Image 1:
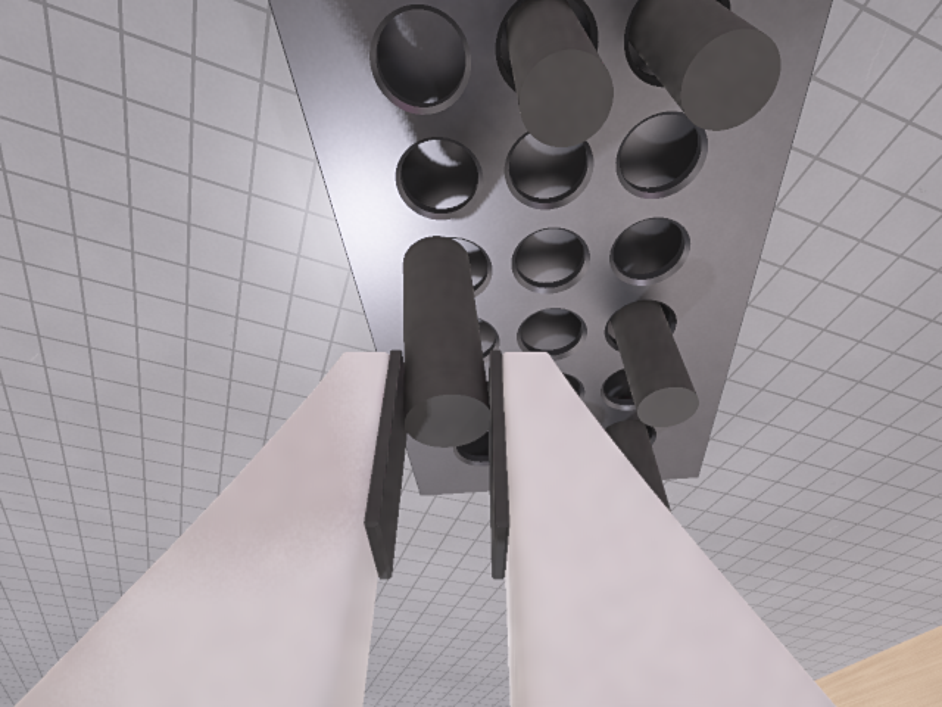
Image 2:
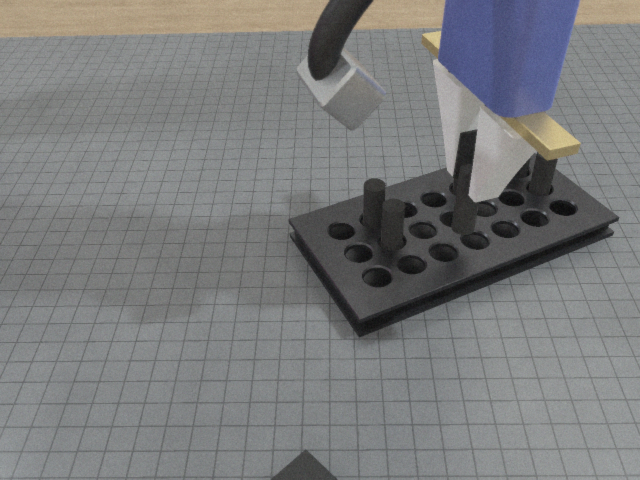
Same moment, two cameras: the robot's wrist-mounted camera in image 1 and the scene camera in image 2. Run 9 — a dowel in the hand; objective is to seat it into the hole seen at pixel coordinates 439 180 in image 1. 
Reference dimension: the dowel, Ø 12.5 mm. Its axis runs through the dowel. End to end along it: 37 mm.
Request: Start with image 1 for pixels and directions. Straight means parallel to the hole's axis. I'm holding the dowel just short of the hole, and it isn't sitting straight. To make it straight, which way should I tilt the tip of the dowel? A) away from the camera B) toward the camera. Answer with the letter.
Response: A
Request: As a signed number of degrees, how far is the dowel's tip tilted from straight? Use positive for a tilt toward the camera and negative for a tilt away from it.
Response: +3.1°
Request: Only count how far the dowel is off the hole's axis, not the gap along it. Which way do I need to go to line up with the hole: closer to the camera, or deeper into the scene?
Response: Closer to the camera.
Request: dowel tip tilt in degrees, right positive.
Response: -5.5
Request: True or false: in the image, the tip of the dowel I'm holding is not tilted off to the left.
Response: False
